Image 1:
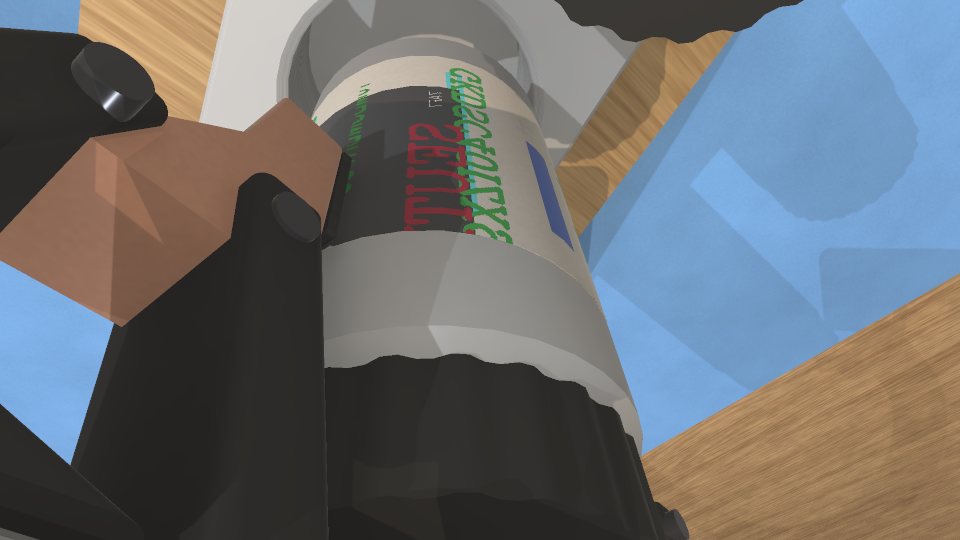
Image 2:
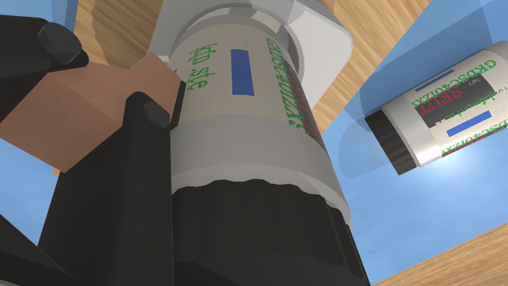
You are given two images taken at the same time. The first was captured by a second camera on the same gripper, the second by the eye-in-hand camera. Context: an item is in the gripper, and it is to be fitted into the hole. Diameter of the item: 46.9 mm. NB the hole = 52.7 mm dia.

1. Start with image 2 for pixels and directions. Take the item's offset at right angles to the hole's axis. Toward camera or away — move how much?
4.0 mm away from the camera.
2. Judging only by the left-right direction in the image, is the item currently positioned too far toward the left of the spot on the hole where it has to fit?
Yes
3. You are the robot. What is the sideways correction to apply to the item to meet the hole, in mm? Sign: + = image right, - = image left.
+2.6 mm
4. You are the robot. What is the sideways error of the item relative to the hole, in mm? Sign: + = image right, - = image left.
-2.6 mm
